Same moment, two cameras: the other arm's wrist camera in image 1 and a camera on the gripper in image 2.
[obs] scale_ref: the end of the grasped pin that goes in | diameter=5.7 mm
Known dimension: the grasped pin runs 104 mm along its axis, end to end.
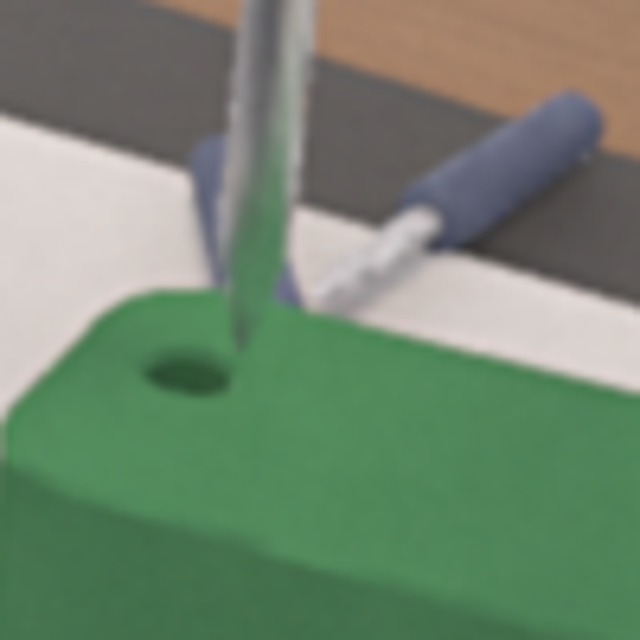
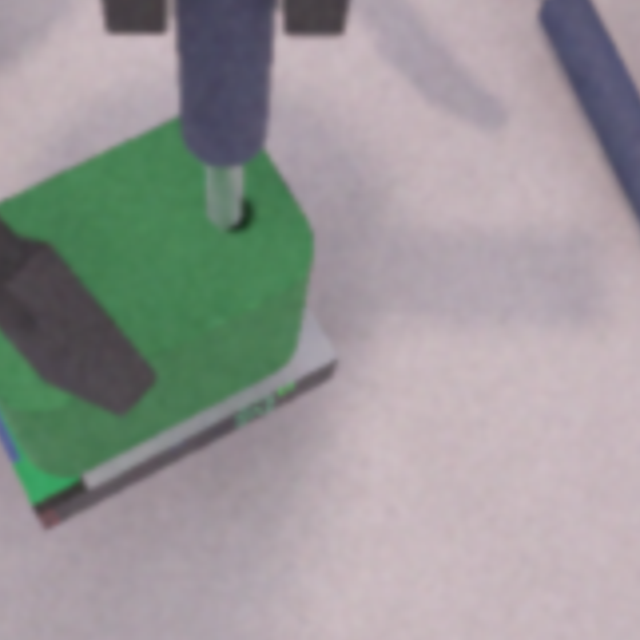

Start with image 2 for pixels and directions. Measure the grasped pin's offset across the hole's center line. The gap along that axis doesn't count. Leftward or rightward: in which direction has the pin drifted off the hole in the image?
Leftward
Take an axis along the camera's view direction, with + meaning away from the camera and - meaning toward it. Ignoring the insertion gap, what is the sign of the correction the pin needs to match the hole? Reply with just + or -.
+
